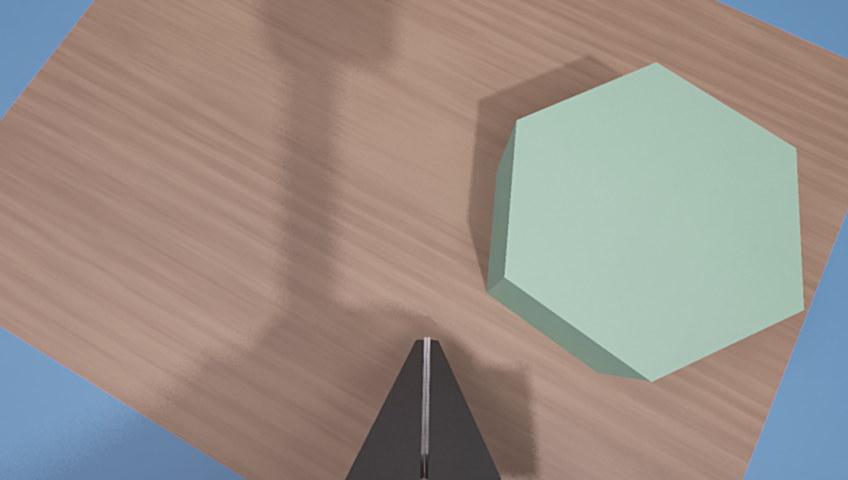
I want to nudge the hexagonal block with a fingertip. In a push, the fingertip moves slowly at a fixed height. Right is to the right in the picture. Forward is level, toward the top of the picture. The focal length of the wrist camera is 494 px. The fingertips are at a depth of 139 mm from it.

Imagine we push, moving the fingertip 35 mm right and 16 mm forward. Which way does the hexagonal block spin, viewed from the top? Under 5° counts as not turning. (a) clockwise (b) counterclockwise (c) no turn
c

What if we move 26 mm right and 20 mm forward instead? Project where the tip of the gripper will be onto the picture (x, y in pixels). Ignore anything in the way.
(516, 278)

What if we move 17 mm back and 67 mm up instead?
(427, 473)
